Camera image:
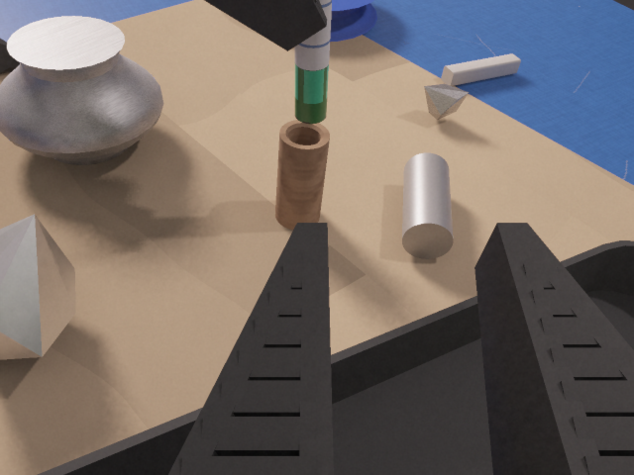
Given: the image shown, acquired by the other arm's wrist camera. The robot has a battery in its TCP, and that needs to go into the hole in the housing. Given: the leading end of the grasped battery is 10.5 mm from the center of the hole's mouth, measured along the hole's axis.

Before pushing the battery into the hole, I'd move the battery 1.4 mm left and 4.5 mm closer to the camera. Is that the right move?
Not yet. That move goes the wrong way. Tilt the battery's top 3° right, pivoting on its leading end. Move the battery 1.4 mm left and 4.5 mm farther from the camera. Then guide it straight in.
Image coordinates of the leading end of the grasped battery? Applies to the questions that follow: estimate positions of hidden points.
(310, 115)
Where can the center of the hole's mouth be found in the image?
(304, 133)
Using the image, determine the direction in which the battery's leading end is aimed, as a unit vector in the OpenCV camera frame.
[-0.02, 0.71, 0.71]
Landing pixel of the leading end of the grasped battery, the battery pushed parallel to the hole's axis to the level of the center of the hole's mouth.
(308, 141)
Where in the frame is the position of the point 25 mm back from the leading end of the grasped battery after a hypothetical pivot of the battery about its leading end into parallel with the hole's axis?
(317, 45)
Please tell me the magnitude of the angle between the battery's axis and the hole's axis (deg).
3°
